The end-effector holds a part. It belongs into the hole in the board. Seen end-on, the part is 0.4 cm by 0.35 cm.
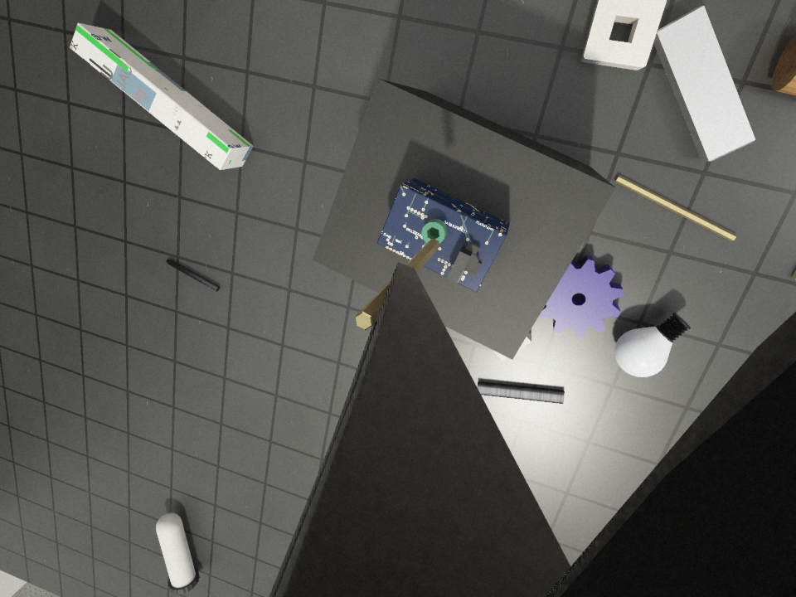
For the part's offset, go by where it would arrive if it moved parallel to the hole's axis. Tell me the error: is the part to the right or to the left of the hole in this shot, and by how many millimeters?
To the right, 3 millimeters

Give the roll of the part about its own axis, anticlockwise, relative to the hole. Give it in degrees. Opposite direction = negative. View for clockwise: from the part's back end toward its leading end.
0

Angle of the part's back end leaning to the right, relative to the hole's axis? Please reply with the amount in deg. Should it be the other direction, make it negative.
-1
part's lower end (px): [433, 244]
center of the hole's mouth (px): [433, 233]
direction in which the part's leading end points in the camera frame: [0.27, -0.32, 0.91]
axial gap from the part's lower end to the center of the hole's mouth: 16 mm
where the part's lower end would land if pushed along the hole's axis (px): [442, 233]
